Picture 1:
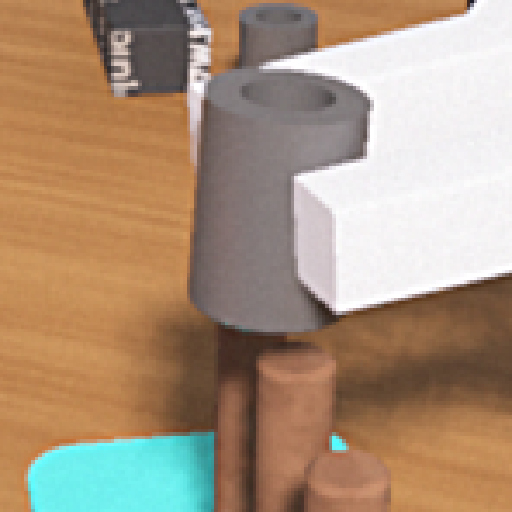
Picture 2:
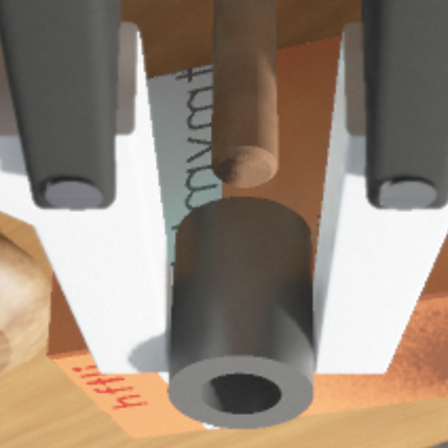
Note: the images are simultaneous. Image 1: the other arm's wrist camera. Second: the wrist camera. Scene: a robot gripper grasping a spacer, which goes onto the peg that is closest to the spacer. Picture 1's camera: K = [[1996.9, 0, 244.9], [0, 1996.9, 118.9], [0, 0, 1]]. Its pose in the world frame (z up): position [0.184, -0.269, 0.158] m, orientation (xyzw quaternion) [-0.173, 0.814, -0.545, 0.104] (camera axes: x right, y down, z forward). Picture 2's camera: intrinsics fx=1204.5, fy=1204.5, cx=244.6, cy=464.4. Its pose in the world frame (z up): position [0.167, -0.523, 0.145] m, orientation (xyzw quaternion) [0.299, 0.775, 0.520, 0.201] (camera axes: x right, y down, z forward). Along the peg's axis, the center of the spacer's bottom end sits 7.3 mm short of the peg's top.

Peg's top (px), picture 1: [296, 356]
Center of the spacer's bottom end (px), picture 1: [268, 298]
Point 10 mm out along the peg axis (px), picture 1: [299, 268]
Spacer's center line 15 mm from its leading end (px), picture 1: [282, 157]
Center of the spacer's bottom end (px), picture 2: [243, 238]
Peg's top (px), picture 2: [244, 171]
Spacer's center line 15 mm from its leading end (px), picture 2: [241, 345]
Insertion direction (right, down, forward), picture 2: [0.00, -0.93, 0.38]
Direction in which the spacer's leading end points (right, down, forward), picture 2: [0.02, -0.89, 0.45]
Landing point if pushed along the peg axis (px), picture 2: [243, 187]
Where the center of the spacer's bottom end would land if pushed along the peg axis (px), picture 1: [267, 362]
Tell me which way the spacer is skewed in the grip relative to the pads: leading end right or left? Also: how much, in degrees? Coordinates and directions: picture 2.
1 degree right
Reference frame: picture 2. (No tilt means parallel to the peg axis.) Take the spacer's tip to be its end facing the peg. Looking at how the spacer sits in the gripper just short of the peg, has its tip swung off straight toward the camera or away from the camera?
Its tip has swung 4° away from the camera.
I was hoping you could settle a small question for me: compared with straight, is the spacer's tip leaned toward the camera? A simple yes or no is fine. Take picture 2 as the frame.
No
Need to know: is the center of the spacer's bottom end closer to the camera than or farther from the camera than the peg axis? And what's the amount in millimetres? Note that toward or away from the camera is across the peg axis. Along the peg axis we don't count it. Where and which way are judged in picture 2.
3.2 mm farther
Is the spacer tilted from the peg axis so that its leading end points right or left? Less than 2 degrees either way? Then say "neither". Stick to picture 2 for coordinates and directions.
neither
